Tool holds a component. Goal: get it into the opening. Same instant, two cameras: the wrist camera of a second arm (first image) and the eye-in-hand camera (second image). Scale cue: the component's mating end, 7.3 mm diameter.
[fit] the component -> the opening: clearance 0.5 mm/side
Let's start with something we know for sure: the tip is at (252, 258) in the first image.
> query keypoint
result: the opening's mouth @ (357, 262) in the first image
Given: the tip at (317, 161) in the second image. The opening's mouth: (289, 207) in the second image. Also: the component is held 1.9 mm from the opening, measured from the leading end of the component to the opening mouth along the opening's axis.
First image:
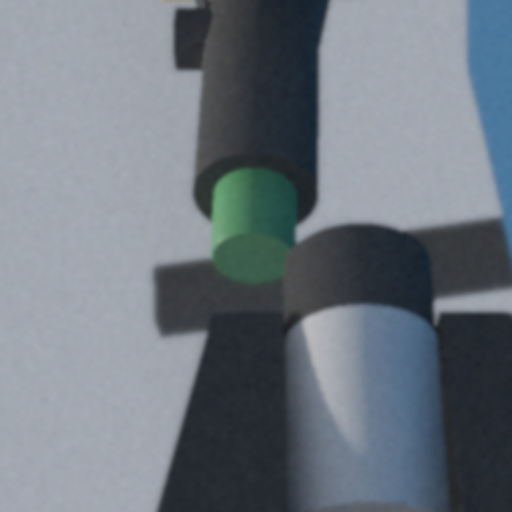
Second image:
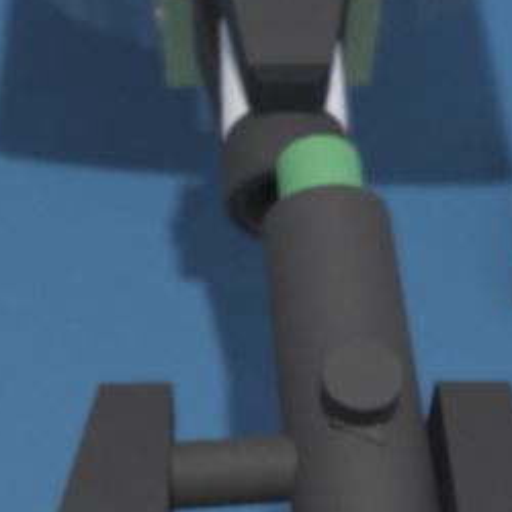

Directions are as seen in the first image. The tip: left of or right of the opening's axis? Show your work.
Tip at (252, 258), opening at (357, 262)
Gap along the axis ≈ 1.9 mm
Pushed straight in, it lands at (252, 277)
Its miss has a component of 104.9 px left
Scale that way ≈ 12.04 px/mm
Offset = 104.9 / 12.04 = 8.7 mm
So: Left
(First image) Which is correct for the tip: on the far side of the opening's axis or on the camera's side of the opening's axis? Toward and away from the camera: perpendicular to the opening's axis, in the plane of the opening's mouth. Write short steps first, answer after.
The first image: tip at (252, 258), opening at (357, 262)
The second image: tip at (317, 161), opening at (289, 207)
Let g be the gap along the axis, d the offset away from the first image's camera, and s the offset to the right in the first image
s ≈ -8.7 mm
In the first image it looks 0.7 mm out along the axis: 0.82 g - 0.57 d - 0.03 s = 0.7
In the second image it looks 2.7 mm across the axis (right is positive): 1.0 d - 0.09 s = 2.7
Solving: g = 1.9 mm, d = 1.9 mm
So: Far side
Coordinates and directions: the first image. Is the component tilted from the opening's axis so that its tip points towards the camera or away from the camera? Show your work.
Tip at (252, 258)
30 mm back along its center line: (263, 16)
If it were straight, that would be at (256, 4)
The difference has a component of 11.8 px away from the camera
At about 7.53 px/mm, that's 11.8 / 7.53 = 1.6 mm
Its back end leans asin(1.6 / 30) = 3° that way, so its tip points towards the camera
So: Towards
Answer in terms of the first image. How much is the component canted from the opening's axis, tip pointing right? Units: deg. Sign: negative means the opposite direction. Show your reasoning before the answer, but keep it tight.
Tip at (252, 258)
30 mm back along its center line: (263, 16)
If it were straight, that would be at (256, 4)
The difference has a component of 6.6 px right
At about 10.24 px/mm, that's 6.6 / 10.24 = 0.6 mm
Its back end leans asin(0.6 / 30) = 1° that way, so its tip points left
So: -1
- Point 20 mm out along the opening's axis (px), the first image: (350, 81)
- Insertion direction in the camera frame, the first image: [0.00, 0.84, -0.54]
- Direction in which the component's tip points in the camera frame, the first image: [-0.03, 0.82, -0.58]
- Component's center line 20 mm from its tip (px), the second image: (343, 354)
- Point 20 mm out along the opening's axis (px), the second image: (299, 388)
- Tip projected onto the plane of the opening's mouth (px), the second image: (316, 145)
